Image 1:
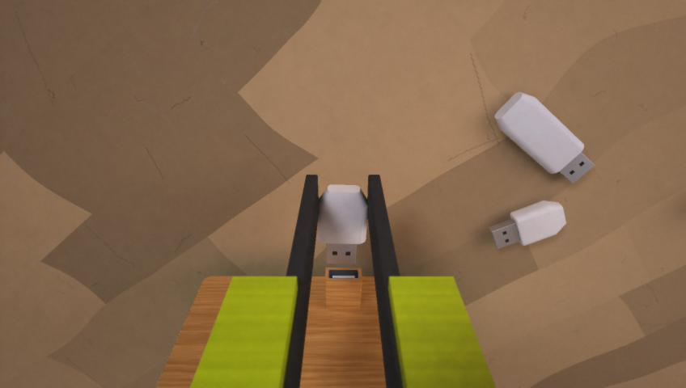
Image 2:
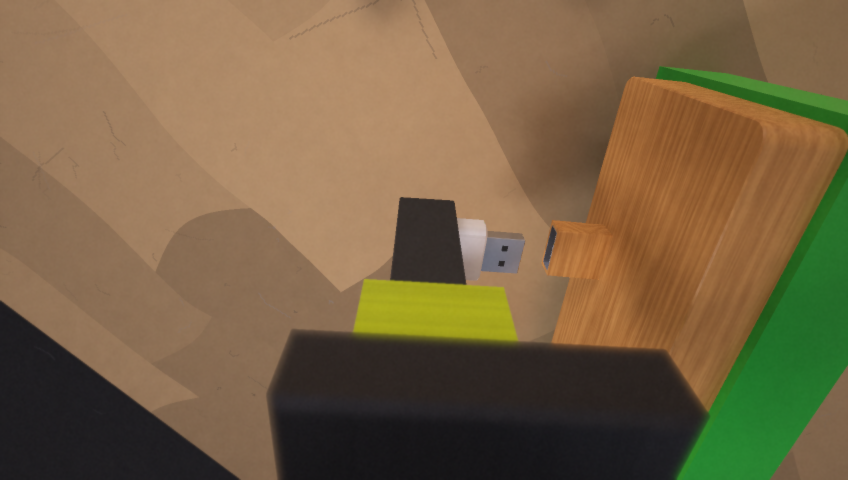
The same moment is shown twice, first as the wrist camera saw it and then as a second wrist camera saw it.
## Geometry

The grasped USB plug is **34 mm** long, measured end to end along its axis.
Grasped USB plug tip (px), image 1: (341, 260)
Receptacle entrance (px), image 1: (343, 273)
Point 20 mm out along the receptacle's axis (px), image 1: (345, 236)
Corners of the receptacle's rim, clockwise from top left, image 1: (328, 269), (357, 270), (358, 278), (328, 278)
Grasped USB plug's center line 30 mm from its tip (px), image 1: (343, 198)
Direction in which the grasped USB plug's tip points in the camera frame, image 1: [-0.03, 0.86, 0.51]
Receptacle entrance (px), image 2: (549, 247)
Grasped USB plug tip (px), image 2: (520, 253)
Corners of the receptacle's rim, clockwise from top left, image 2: (552, 225), (556, 233), (547, 269), (543, 261)
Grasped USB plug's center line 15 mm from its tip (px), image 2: (471, 250)
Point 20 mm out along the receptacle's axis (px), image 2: (486, 242)
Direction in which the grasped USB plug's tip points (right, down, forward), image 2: [0.99, 0.07, 0.08]
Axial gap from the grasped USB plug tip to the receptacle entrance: 9.7 mm
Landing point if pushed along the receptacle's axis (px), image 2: (551, 256)
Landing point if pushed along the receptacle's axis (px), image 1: (340, 278)
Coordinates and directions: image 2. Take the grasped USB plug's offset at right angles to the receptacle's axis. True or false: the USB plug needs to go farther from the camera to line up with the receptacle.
True
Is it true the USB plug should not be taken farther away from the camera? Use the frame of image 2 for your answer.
No
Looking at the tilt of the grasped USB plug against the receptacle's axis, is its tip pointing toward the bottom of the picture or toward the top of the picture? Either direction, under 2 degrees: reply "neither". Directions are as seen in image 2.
neither
